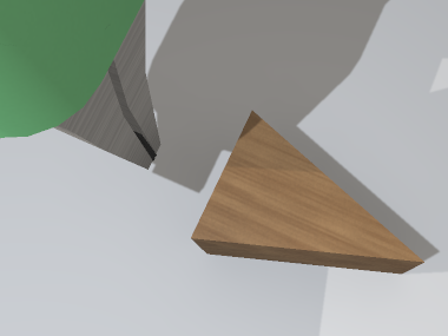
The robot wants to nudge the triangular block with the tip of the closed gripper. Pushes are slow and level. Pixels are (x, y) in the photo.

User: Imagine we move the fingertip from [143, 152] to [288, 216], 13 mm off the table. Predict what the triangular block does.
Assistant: It slides along with almost no turn.

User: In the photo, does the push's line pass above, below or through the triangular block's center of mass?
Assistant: Through it

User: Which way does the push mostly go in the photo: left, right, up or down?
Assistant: right
